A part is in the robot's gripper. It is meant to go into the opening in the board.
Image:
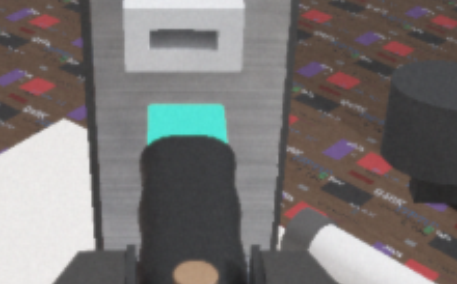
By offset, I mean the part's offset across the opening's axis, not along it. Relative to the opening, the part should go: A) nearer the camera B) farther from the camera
A
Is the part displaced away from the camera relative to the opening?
Yes
